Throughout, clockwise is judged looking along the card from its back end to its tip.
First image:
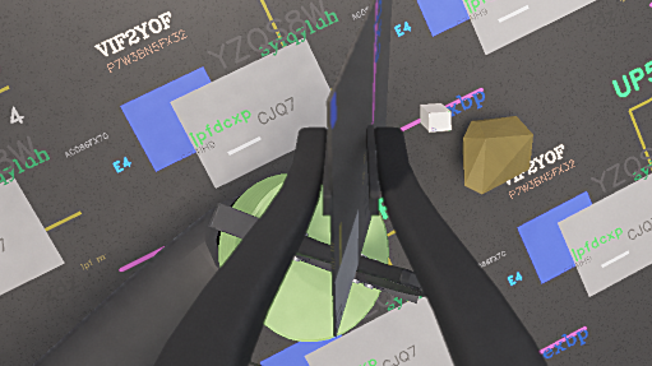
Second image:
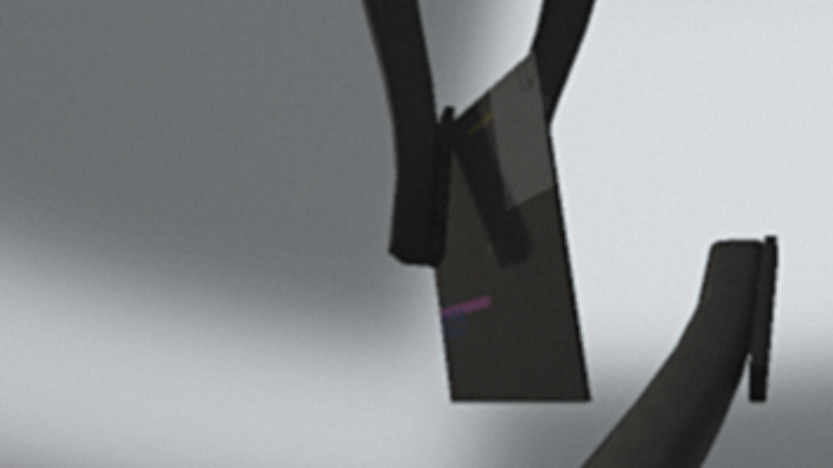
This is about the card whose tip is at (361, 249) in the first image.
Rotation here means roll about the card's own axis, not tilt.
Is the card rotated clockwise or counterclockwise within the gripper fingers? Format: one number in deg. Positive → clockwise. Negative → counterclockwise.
16
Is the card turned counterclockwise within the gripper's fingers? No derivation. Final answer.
No
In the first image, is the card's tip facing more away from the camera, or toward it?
Away
